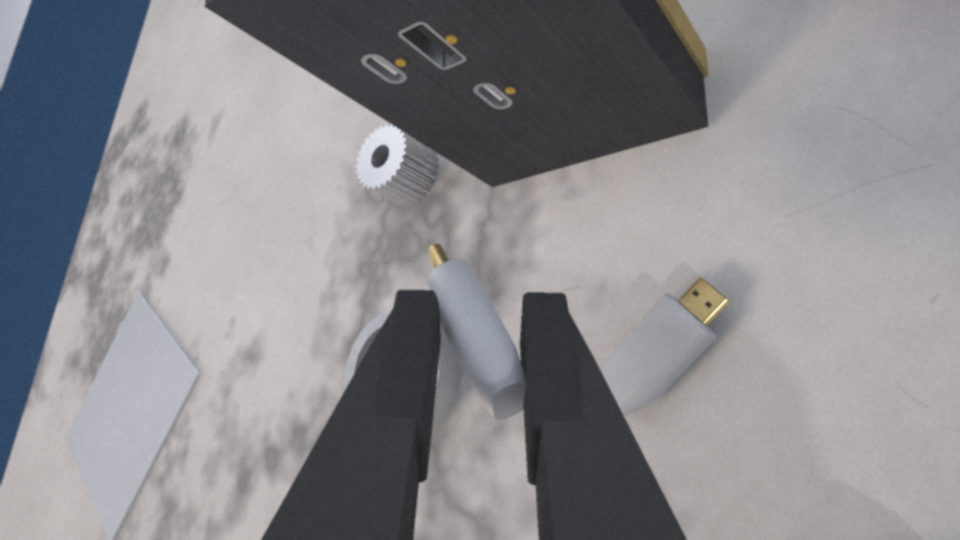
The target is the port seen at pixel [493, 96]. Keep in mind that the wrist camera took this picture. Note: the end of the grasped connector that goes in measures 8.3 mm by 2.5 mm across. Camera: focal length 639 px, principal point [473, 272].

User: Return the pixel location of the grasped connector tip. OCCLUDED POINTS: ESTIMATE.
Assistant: [436, 258]

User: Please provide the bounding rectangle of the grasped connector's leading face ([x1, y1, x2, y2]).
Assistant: [428, 242, 444, 272]

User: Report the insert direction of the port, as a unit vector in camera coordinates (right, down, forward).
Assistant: [0.02, -0.96, 0.30]

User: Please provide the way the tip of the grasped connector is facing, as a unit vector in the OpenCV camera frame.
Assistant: [-0.38, -0.69, 0.61]

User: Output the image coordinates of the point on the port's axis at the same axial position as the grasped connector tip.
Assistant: [490, 271]

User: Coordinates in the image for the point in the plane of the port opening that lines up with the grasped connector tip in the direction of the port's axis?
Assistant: [444, 75]

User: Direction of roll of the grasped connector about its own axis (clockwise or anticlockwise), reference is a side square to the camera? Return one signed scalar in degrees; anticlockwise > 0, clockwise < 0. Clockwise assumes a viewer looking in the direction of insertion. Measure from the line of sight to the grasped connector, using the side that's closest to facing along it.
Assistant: -11

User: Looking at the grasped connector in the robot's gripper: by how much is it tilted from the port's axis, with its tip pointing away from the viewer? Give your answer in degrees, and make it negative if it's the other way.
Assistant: 25

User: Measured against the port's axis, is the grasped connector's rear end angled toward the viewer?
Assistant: yes

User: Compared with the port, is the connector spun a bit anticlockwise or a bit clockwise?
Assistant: clockwise

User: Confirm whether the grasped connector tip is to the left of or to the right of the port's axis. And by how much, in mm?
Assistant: left, 10.2 mm

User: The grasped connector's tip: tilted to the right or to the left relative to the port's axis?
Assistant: left

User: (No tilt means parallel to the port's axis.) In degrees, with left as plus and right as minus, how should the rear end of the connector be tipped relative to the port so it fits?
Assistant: +23°

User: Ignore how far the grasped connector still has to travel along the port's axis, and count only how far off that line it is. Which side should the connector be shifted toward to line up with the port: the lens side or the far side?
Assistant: the far side

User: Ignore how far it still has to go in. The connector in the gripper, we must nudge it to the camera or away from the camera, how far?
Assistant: Away from the camera, 7.0 mm.
